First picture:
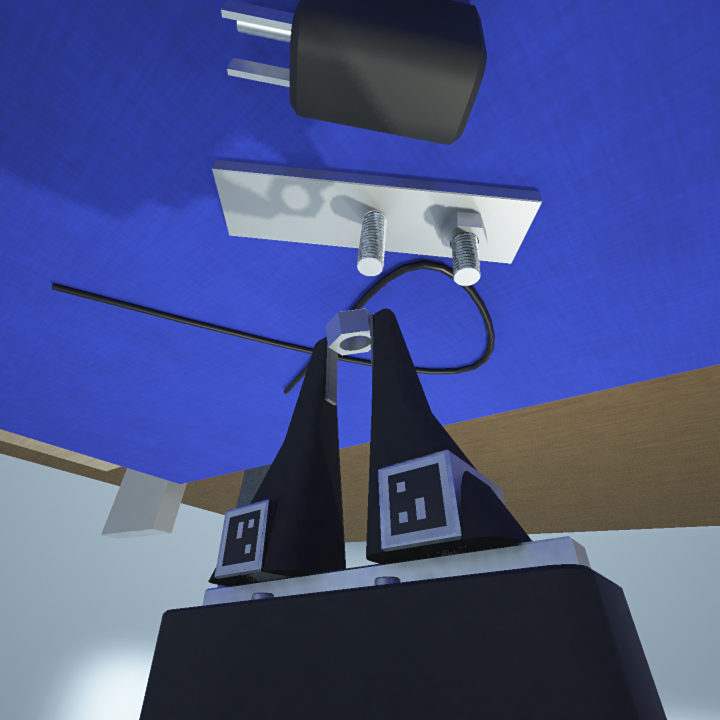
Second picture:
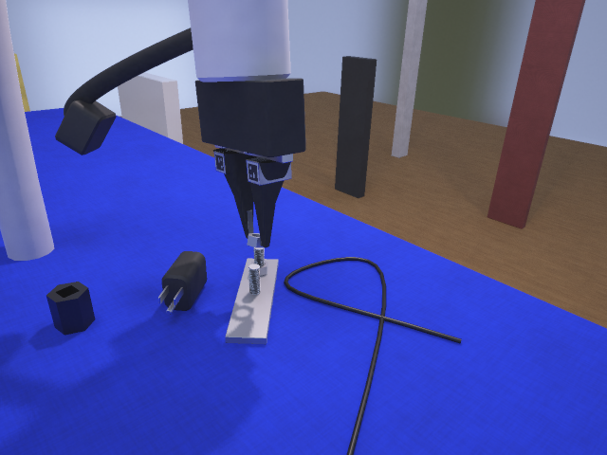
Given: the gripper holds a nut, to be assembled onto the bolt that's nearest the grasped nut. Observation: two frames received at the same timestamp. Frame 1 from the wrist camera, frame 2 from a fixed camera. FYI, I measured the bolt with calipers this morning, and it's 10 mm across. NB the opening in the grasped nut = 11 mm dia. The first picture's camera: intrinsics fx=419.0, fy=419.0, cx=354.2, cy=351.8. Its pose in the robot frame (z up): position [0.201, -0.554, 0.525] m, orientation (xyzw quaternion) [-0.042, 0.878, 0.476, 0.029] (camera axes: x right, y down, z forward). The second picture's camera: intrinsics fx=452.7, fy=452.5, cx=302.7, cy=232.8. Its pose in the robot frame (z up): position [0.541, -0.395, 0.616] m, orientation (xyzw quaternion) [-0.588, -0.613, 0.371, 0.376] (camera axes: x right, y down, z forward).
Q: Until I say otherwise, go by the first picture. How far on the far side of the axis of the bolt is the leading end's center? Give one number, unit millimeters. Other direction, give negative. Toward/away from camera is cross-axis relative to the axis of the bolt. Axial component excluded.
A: 3.4
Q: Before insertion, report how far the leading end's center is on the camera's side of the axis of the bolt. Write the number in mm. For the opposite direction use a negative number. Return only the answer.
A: -3.4
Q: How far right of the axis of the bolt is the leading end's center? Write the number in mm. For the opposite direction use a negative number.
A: -4.4
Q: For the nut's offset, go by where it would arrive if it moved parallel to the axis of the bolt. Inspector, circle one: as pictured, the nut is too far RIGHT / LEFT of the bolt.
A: Left
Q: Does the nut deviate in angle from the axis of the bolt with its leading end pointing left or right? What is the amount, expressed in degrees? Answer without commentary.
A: 15° left
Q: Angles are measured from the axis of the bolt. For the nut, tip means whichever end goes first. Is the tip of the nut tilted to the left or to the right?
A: The tip is tilted to the left.
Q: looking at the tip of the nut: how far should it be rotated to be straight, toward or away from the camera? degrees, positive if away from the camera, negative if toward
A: +7°
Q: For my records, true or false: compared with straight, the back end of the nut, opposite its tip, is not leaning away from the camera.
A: False
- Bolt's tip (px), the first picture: [369, 267]
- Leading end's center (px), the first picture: [351, 321]
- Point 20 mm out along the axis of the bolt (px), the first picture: [365, 309]
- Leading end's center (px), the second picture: [256, 245]
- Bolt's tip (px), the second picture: [254, 266]
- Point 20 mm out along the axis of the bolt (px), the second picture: [253, 246]
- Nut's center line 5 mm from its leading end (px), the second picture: [257, 239]
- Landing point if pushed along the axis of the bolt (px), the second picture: [257, 269]
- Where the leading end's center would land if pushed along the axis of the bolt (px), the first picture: [357, 272]
